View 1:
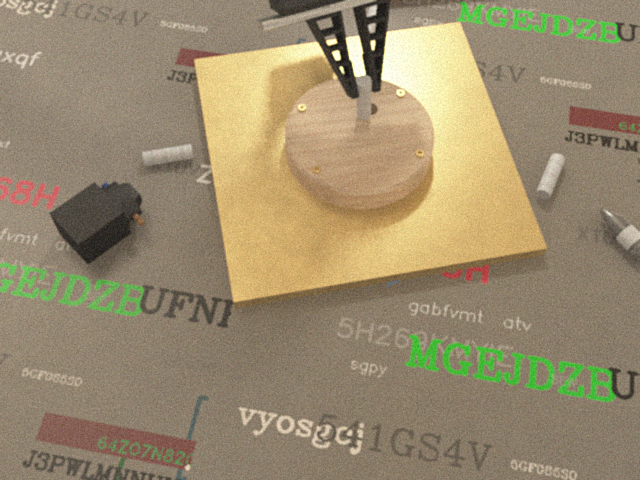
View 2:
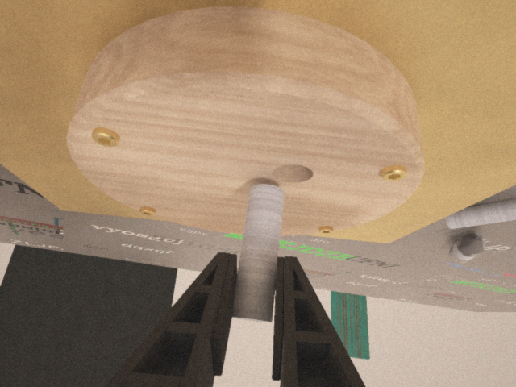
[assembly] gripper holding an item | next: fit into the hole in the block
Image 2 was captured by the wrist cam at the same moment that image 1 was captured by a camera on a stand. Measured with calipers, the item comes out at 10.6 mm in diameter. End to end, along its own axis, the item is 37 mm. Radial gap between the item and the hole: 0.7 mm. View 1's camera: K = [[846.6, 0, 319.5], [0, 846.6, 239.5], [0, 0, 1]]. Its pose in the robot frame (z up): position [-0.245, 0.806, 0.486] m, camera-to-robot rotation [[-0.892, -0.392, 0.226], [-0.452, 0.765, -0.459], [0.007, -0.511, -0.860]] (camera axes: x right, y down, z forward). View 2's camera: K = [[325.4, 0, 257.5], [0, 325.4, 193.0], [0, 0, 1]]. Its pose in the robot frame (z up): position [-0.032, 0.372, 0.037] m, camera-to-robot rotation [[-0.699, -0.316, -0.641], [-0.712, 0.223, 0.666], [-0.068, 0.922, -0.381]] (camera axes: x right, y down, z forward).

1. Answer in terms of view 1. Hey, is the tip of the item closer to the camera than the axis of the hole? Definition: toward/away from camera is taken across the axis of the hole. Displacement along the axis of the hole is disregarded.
Yes

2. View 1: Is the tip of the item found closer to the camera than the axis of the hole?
Yes

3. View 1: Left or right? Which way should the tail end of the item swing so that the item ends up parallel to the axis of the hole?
Right

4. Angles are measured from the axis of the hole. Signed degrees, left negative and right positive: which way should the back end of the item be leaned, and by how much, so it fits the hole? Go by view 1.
+3.2°

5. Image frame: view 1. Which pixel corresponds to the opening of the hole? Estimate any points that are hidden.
[369, 108]

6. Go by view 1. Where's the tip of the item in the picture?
[363, 114]

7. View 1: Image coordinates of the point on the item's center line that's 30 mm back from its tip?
[363, 86]

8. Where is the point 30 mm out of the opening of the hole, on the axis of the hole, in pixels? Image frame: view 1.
[372, 81]

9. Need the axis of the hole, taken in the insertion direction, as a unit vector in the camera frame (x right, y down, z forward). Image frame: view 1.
[-0.01, 0.51, 0.86]

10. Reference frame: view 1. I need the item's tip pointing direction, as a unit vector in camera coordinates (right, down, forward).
[0.05, 0.51, 0.86]

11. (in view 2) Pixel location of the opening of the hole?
[292, 174]

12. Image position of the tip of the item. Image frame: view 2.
[266, 191]

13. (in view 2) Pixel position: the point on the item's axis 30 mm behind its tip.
[254, 293]

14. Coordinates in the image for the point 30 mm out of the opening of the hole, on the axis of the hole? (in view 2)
[289, 279]

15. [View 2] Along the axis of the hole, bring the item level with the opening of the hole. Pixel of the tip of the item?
[267, 181]

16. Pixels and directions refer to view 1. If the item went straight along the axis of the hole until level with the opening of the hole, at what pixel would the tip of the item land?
[363, 117]

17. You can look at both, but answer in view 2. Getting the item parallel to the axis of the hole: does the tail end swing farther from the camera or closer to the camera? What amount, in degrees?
Farther, 1.4°
